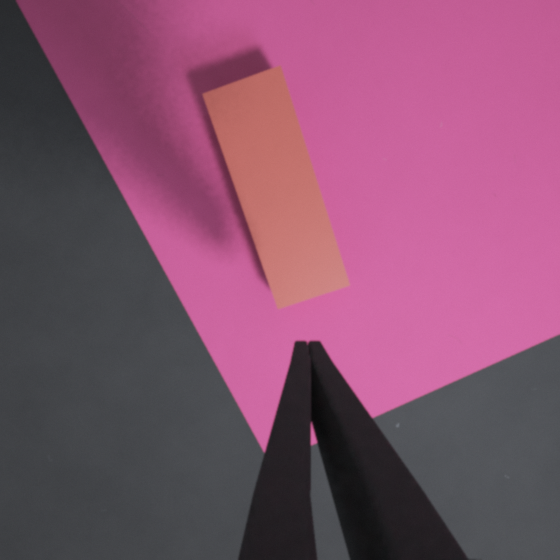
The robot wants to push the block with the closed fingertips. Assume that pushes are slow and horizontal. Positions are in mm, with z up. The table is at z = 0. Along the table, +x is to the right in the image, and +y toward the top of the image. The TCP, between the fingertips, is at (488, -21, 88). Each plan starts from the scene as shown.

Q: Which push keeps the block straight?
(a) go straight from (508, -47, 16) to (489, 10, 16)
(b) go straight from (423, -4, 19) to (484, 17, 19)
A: (a)
